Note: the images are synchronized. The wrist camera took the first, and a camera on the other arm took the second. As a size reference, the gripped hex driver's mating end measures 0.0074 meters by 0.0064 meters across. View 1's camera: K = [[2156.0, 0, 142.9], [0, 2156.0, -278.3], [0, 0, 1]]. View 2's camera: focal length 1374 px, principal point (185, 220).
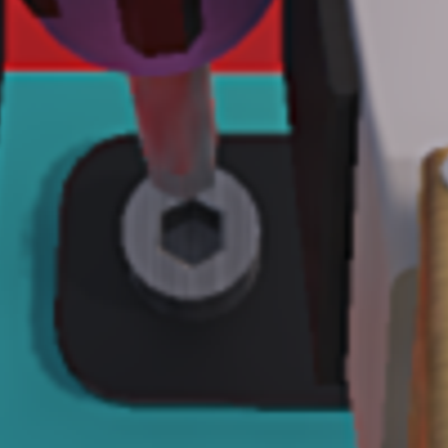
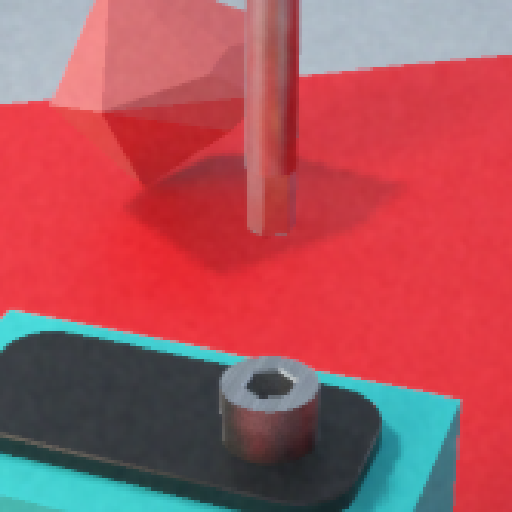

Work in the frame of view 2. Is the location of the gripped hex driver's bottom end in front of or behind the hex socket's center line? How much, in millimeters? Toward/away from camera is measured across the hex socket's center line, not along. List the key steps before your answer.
View 2: tip at (271, 227), hex socket at (269, 382)
View 1: tip at (183, 168), hex socket at (190, 229)
Let g be the gap along the axis, d the offset away from view 2's camera, and s the offset to the right in view 2
s ≈ 0.5 mm
In view 2 it looks 22.4 mm out along the axis: 0.82 g + 0.57 d = 22.4
In view 1 it looks 6.0 mm out along the axis: 0.28 g - 0.93 d - 0.24 s = 6.0
Solving: g = 26.4 mm, d = 1.4 mm
Final answer: 1.4 mm behind
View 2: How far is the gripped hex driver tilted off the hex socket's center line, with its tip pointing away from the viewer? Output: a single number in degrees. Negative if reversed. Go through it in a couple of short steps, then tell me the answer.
If it were straight, the gripped hex driver would be seen about 62° from end-on
It's seen about 62° from end-on
Its top leans 62 - 62 = 0°
Final answer: 0
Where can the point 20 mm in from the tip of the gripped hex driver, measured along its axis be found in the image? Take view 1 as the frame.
(173, 102)
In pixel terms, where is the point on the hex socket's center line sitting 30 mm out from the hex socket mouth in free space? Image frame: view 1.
(182, 142)
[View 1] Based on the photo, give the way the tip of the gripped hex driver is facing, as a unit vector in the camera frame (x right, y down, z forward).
[0.06, 0.48, 0.87]
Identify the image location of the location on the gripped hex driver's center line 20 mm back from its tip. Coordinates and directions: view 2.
(272, 100)
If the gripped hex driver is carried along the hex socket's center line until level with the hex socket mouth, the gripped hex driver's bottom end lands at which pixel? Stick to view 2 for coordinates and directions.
(272, 377)
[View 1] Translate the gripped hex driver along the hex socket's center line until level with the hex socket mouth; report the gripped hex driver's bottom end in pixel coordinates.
(190, 242)
